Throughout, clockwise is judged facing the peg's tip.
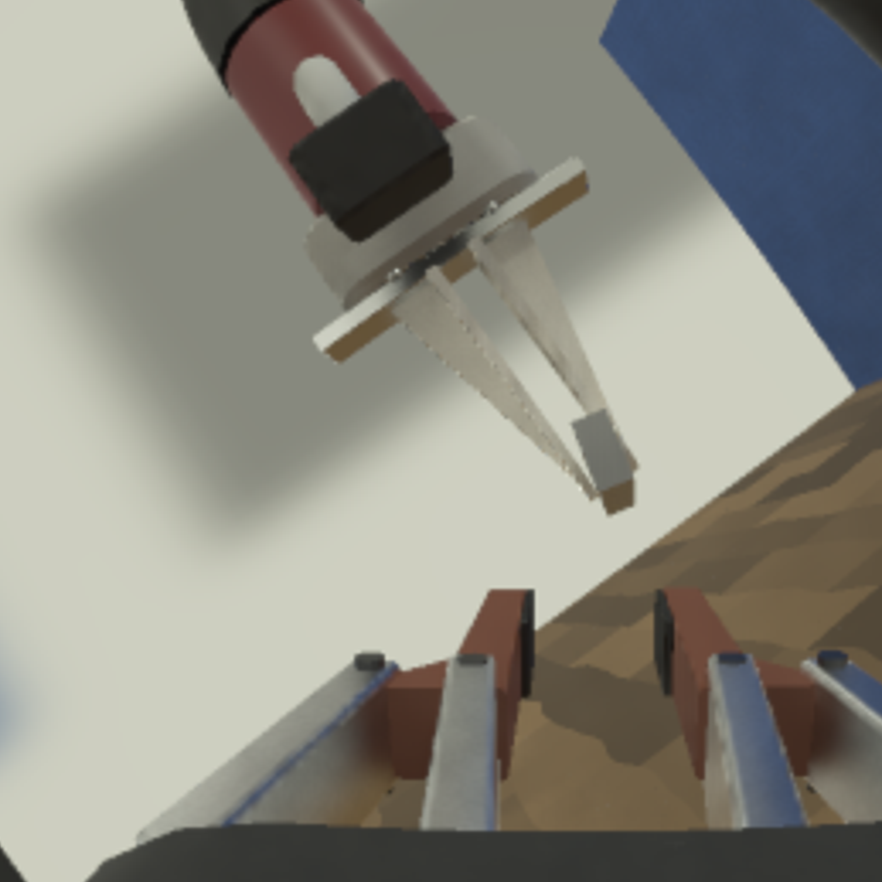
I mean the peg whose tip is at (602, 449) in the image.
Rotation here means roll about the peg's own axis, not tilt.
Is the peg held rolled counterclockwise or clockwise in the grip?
Clockwise
